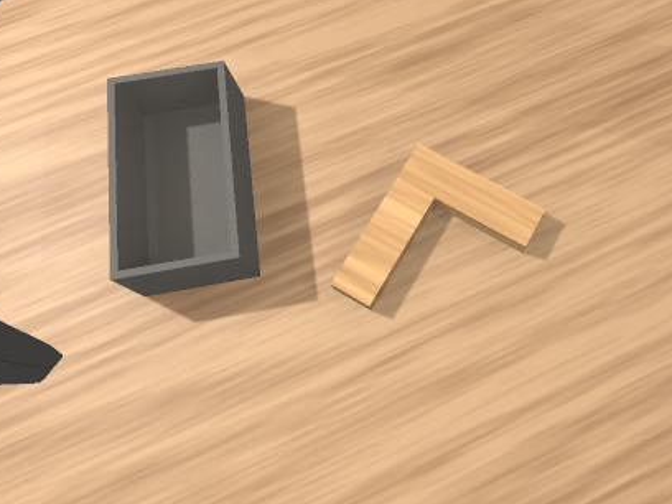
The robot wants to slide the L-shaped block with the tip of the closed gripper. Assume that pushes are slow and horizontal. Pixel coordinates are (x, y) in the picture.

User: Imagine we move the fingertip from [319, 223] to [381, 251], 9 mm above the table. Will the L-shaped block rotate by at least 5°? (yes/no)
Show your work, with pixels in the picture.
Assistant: In the picture, it goes mostly right.
The center of mass is at [431, 218].
The push's line passes below the center of mass.
Pushing right, below the center of mass, turns it counterclockwise.
Answer: yes
